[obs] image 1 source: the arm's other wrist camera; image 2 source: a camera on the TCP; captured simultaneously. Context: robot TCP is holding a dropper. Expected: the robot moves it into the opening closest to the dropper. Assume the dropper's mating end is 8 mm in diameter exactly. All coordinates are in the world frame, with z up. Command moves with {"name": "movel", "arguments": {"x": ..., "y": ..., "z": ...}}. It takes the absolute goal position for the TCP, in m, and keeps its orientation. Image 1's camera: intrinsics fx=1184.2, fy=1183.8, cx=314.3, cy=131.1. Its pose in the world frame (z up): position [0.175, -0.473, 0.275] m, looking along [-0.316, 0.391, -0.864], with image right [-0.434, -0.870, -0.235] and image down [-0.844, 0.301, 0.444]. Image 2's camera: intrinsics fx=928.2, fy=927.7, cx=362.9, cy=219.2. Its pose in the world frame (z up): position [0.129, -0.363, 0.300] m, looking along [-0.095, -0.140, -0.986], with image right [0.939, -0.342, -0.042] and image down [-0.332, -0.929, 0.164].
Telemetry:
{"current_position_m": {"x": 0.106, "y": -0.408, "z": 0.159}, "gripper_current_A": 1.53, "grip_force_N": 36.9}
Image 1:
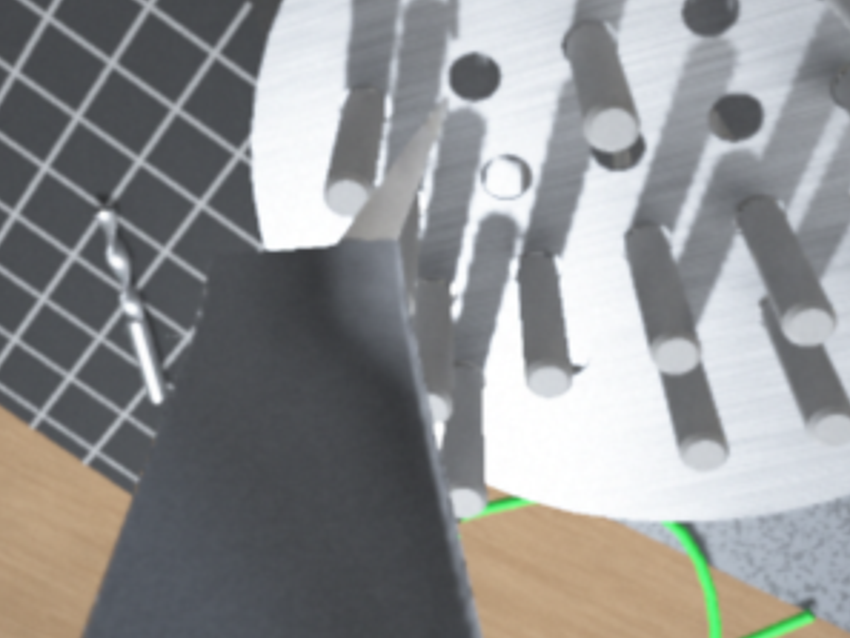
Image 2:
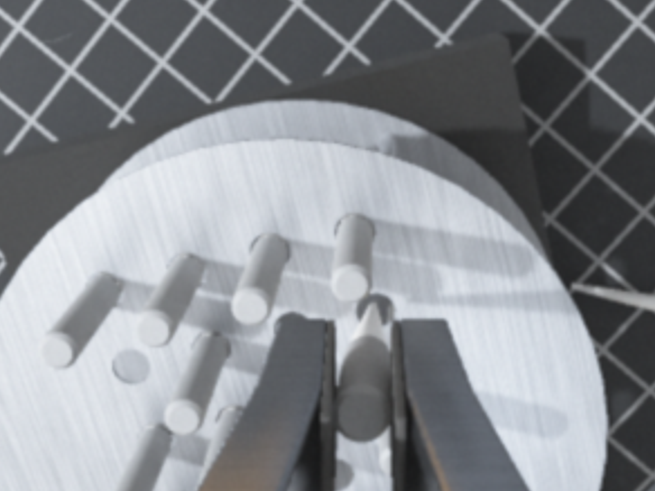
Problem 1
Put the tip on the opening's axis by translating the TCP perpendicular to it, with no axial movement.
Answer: {"name": "movel", "arguments": {"x": 0.105, "y": -0.413, "z": 0.158}}
